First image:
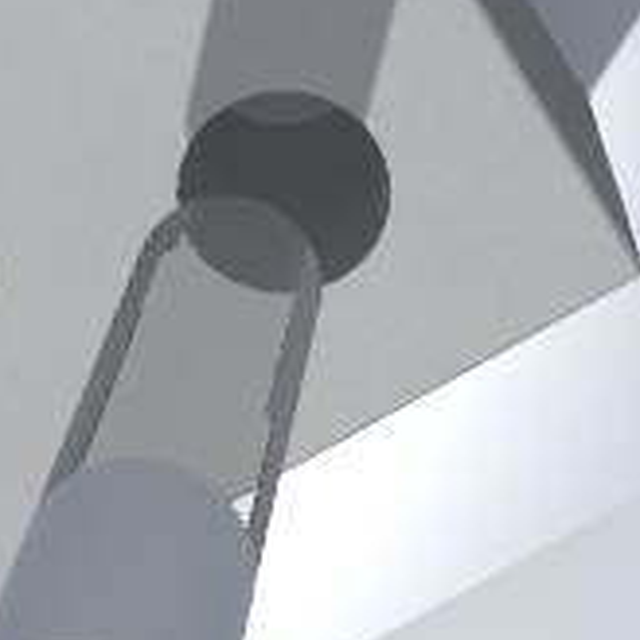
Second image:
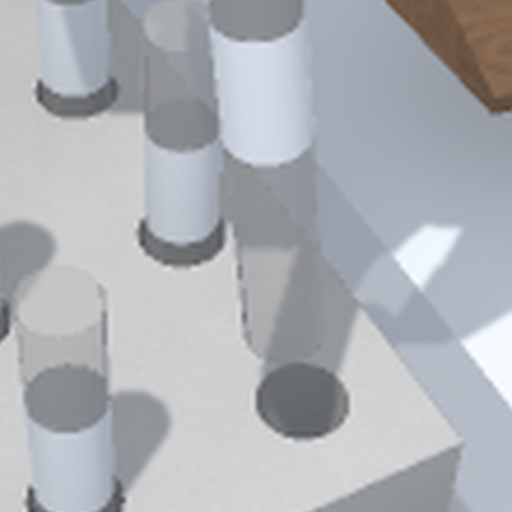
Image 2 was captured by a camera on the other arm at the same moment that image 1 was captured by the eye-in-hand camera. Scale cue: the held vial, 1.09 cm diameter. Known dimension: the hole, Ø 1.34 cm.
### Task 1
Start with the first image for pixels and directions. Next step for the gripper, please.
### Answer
Tilt the held vial's back end 6° right, pivoting on its tip. Move the held vial 3.2 mm right. Then guide it straight in.

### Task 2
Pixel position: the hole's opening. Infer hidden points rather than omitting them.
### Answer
x=283, y=193

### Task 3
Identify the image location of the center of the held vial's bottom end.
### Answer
x=230, y=278

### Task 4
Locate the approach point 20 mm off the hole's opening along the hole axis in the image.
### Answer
x=285, y=309

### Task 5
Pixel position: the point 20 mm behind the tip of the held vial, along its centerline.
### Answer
x=188, y=411

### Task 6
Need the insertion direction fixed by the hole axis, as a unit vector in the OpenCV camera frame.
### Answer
[0.00, -0.21, 0.98]

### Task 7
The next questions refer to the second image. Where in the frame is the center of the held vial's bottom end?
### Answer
x=285, y=336

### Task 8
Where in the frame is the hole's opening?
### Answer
x=302, y=401

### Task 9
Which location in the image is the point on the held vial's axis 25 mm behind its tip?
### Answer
x=274, y=210

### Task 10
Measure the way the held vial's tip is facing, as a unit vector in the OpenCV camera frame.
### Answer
[0.13, 0.53, 0.84]

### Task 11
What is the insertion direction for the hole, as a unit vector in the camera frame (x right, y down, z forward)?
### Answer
[0.03, 0.52, 0.85]

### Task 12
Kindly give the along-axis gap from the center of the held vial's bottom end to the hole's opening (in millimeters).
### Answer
14.6 mm

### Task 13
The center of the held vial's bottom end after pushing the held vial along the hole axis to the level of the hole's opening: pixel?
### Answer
x=280, y=401

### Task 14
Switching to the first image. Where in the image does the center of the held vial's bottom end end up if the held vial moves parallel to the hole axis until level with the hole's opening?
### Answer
x=233, y=195

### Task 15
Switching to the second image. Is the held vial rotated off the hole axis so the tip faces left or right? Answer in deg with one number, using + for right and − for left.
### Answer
6

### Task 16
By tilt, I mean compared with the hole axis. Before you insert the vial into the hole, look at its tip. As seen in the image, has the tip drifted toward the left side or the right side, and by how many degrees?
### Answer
The right side, 6 degrees
